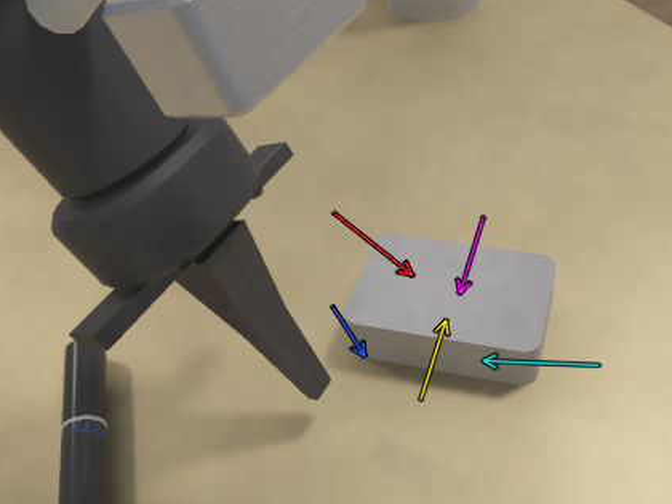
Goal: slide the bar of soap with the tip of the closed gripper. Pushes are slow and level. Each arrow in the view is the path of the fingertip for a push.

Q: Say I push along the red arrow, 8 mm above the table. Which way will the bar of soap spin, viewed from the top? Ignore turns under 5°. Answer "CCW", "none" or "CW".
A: none

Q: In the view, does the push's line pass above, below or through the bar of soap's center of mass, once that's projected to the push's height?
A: Through it
